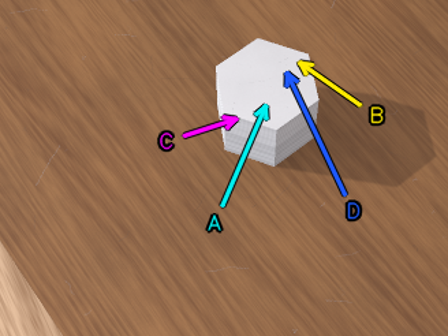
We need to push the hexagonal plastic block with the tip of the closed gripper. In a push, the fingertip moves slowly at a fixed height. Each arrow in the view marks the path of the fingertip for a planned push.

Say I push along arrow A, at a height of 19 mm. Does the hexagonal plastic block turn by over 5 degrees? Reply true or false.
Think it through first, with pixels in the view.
The push goes from (222, 205) to (265, 106).
In the view, it goes mostly up.
The center of mass is at (266, 102).
The push's line passes through the center of mass.
Pushing up, through the center of mass, slides it with almost no turn.
Answer: false
